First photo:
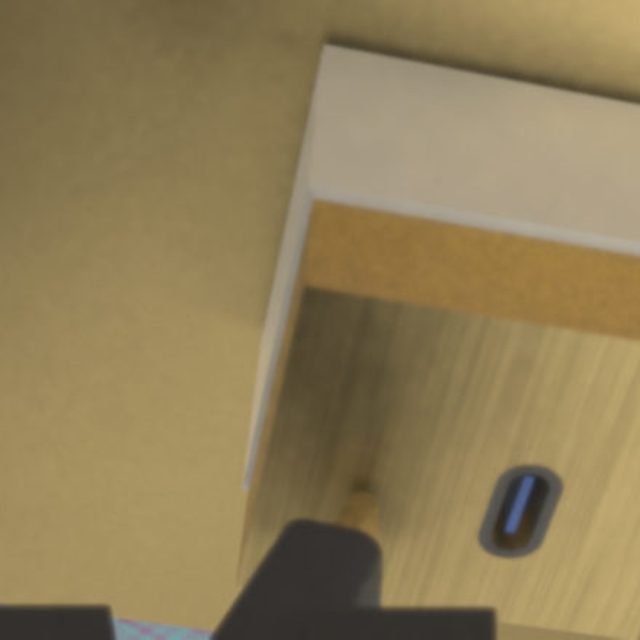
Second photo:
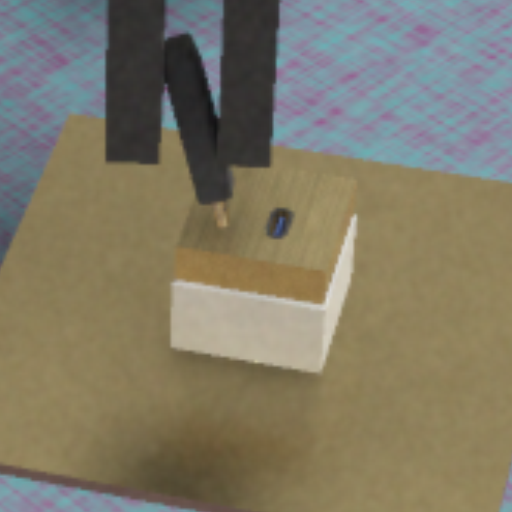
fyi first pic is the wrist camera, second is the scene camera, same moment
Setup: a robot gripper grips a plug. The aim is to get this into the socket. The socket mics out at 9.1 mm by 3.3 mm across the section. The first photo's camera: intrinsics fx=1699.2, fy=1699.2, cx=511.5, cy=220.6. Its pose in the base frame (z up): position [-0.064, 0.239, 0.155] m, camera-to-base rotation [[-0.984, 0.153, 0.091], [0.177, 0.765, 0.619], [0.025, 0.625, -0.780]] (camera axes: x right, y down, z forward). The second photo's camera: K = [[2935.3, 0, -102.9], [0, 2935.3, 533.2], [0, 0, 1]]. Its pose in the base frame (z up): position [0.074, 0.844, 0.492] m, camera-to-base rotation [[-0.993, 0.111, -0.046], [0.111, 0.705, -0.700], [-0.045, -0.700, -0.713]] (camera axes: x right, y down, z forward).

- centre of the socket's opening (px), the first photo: x=519, y=512
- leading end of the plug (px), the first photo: x=363, y=534
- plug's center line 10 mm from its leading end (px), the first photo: x=319, y=608
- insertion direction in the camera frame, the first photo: [-0.03, -0.63, 0.78]
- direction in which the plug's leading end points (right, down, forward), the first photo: [0.24, -0.38, 0.89]
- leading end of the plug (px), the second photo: x=224, y=220
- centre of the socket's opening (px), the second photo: x=279, y=223
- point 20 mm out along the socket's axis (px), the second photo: x=283, y=153
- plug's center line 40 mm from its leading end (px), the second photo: x=180, y=59
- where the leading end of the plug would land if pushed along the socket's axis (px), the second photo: x=224, y=225
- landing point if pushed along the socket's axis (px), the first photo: x=363, y=522
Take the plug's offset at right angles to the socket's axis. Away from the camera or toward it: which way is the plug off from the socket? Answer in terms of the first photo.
away
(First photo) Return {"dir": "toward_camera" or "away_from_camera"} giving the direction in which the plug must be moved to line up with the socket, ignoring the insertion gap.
{"dir": "toward_camera"}
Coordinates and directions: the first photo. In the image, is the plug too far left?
Yes
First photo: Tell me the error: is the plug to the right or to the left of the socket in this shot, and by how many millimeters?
To the left, 12.4 millimeters
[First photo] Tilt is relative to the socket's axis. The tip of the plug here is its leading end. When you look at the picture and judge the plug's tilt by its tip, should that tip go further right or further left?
The tip should go further left.
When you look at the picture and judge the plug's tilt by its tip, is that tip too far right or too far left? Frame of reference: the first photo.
The tip is too far right.
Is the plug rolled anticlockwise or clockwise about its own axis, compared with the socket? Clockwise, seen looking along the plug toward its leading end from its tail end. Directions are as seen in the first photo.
anticlockwise
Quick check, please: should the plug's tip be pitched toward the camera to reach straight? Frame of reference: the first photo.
Yes
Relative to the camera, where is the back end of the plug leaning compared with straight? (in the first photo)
Toward the camera
